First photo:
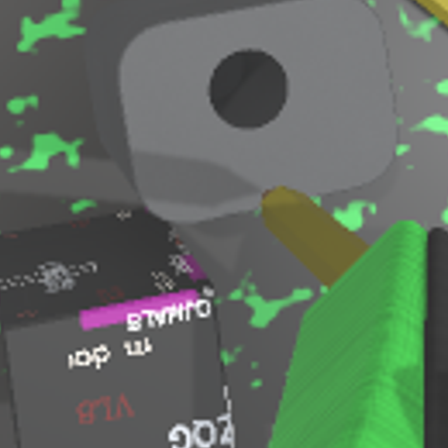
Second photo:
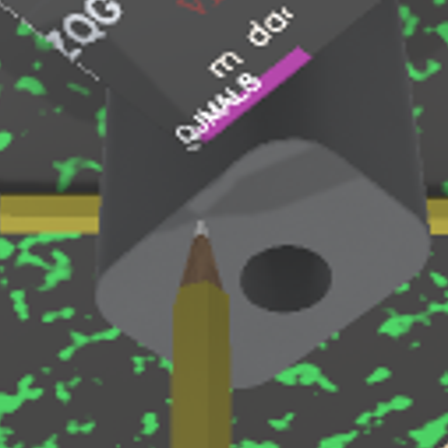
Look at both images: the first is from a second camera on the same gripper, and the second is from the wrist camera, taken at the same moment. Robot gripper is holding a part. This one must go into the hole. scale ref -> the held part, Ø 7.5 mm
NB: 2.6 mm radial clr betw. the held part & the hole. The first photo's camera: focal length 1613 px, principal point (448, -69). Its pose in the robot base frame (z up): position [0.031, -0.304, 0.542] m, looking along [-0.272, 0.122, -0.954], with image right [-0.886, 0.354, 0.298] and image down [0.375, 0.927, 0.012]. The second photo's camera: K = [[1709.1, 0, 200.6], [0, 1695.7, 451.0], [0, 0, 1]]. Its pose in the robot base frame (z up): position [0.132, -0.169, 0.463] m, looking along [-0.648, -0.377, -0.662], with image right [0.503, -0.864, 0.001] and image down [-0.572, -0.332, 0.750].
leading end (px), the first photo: (263, 192)
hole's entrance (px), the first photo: (248, 89)
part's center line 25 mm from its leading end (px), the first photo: (296, 221)
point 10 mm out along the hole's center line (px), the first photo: (260, 96)
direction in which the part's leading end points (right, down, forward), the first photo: [-0.30, -0.01, 0.95]
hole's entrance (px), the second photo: (285, 279)
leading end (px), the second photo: (201, 221)
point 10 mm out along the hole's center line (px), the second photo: (288, 330)
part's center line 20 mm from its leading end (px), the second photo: (201, 326)
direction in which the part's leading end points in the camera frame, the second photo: [0.00, -0.75, 0.66]
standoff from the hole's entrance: 1.1 mm
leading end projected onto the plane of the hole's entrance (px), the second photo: (201, 216)
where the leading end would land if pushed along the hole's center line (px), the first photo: (262, 190)

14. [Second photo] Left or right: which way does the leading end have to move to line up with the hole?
right

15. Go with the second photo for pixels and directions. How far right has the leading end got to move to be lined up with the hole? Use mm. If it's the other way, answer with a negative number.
11.3

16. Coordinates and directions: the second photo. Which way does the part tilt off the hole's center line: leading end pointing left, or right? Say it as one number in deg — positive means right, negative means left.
0

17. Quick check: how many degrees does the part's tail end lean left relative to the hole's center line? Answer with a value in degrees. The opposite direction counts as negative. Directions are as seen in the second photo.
0

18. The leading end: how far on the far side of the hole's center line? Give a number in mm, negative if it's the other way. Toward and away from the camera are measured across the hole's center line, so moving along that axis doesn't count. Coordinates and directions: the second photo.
-12.0

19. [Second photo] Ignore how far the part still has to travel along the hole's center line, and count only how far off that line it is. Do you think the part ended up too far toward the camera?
Yes

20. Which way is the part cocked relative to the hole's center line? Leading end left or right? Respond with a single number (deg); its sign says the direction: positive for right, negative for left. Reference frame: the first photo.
0
